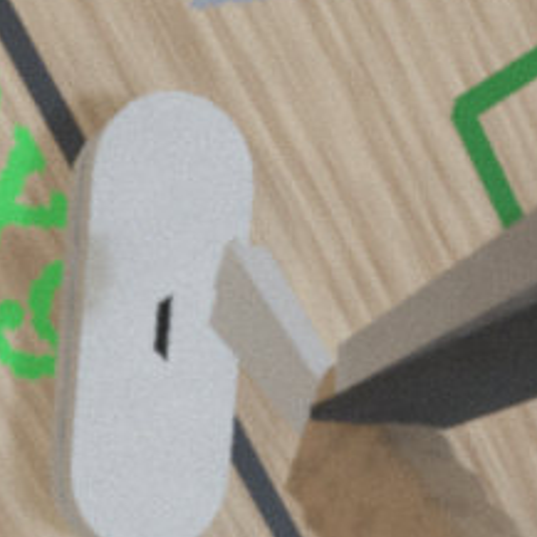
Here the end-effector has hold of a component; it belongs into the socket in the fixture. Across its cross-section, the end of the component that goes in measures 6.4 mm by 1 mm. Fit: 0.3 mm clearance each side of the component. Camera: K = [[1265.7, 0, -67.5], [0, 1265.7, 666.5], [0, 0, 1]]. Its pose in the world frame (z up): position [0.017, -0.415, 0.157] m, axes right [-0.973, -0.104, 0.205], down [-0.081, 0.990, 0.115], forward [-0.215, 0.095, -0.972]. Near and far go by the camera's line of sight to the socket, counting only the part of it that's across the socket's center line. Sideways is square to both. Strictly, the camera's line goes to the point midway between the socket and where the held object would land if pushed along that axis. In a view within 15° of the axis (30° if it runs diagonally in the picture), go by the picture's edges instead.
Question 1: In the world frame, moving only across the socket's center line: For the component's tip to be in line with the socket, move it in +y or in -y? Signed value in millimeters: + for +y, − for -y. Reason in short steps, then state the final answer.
Move down in the image ≈ 3.8 mm, along [-0.48, 0.88, 0.00]
Move away from the camera ≈ -2.4 mm, along [-0.88, -0.48, 0.00]
y: 3.8 × 0.88 + -2.4 × -0.48 = 4.5 mm
Answer: 4.5

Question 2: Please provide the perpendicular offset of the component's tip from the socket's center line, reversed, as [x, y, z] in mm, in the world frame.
[0.3, 4.5, 0.0]

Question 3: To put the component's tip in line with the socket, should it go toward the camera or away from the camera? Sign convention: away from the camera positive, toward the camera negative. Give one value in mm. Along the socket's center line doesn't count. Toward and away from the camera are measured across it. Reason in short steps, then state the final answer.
Tip at (223, 265), socket at (162, 327)
Gap along the axis ≈ 15.1 mm
Pushed straight in, it lands at (169, 289)
Its miss has a component of 18.9 px away from the camera
Scale that way ≈ 7.86 px/mm
Offset = 18.9 / 7.86 = 2.4 mm
Answer: -2.4

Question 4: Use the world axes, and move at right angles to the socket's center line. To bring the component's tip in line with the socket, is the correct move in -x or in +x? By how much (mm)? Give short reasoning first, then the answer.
Move down in the image ≈ 3.8 mm, along [-0.48, 0.88, 0.00]
Move away from the camera ≈ -2.4 mm, along [-0.88, -0.48, 0.00]
x: 3.8 × -0.48 + -2.4 × -0.88 = 0.3 mm
Answer: 0.3 mm +x

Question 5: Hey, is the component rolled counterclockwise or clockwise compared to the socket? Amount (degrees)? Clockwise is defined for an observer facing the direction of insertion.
1° counterclockwise

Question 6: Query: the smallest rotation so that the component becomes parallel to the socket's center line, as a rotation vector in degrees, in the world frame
[33, -2, 0]

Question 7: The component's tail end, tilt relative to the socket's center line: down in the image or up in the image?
down

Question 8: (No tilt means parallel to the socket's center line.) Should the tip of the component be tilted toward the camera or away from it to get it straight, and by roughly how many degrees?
Toward the camera, 19°

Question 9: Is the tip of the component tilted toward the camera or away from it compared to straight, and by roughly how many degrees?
Away from the camera, 19°
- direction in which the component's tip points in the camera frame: [-0.09, -0.63, 0.77]
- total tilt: 33°
